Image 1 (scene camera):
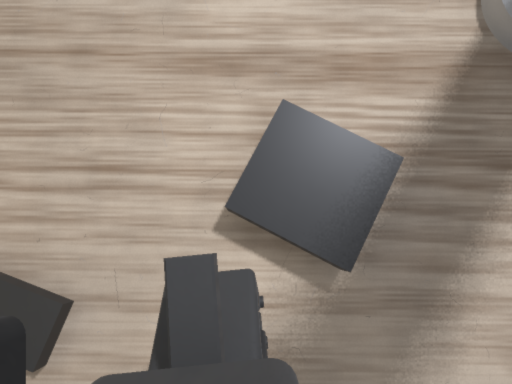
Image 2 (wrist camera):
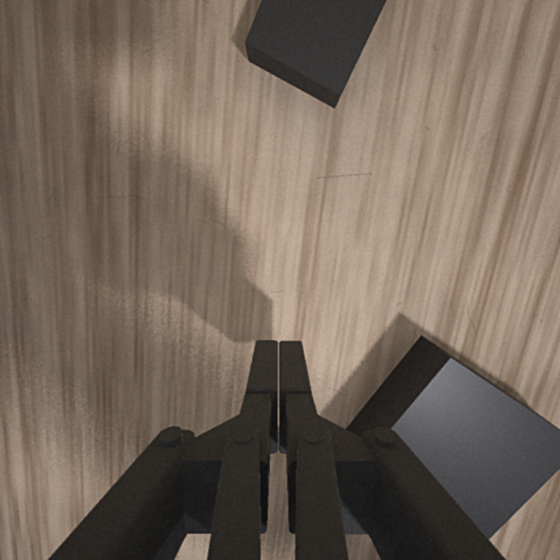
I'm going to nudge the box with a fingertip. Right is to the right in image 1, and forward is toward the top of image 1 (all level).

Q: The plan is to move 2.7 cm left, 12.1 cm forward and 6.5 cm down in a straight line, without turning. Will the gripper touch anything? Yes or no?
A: Yes
